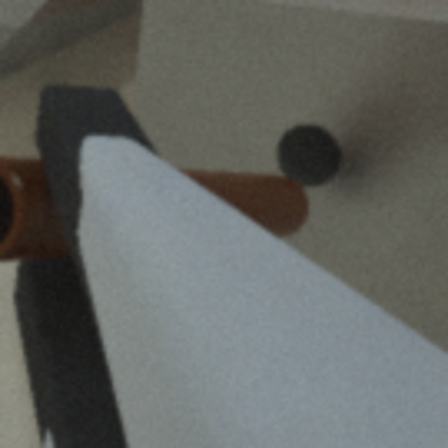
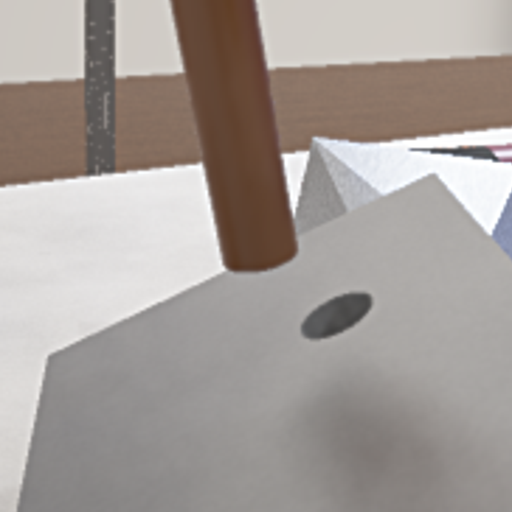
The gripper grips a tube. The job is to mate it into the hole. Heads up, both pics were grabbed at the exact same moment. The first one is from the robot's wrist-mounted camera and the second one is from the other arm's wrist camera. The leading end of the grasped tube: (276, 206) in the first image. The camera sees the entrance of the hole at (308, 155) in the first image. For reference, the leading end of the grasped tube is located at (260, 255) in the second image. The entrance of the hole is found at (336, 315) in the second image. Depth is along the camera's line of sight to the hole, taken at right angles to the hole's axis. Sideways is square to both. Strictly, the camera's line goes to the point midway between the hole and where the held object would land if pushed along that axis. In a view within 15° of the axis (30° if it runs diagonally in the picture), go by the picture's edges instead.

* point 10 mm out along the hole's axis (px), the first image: (280, 170)
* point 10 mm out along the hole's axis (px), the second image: (303, 248)
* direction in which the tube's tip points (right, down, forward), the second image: [0.09, 0.93, 0.35]
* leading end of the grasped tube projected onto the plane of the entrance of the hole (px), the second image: (302, 335)
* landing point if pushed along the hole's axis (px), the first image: (309, 187)
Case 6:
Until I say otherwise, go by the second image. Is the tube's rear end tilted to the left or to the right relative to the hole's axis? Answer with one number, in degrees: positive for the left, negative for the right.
-15
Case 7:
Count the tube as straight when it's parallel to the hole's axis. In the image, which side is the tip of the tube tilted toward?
Left
